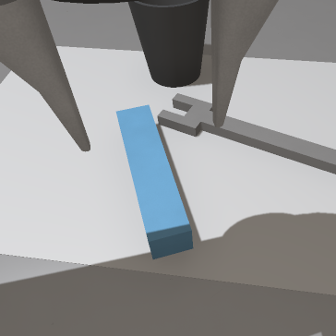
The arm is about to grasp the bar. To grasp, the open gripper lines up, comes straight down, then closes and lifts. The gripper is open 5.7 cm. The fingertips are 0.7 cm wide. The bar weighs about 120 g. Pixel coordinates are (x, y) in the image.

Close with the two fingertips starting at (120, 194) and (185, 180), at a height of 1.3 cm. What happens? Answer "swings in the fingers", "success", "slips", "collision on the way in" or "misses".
success
